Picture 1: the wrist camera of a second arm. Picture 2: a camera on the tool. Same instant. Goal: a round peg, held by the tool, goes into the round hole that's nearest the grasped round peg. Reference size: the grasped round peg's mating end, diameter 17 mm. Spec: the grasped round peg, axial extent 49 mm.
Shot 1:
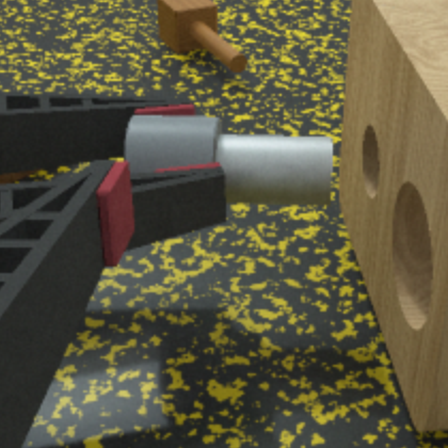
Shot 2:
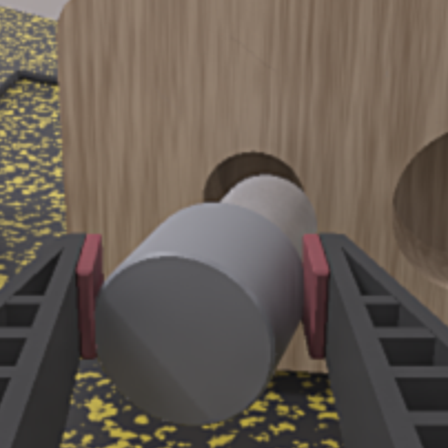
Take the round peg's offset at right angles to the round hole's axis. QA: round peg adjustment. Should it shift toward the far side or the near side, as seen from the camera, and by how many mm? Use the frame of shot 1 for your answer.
Far side, 3.0 mm

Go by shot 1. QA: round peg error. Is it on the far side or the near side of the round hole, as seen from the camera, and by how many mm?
Near side, 3.0 mm

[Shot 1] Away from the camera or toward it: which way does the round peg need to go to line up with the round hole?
away

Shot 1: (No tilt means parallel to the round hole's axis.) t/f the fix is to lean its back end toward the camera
true

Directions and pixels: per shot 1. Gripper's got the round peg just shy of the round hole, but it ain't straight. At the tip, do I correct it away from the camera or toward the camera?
Away

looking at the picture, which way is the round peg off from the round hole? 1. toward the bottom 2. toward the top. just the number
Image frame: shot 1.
1

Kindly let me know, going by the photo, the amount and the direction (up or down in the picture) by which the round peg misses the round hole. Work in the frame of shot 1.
Down, 2.1 mm

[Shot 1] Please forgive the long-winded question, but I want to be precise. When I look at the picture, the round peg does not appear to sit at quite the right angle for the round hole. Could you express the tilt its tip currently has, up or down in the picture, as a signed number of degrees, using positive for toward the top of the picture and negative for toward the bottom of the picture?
-4°

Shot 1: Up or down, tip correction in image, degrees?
Up 4°
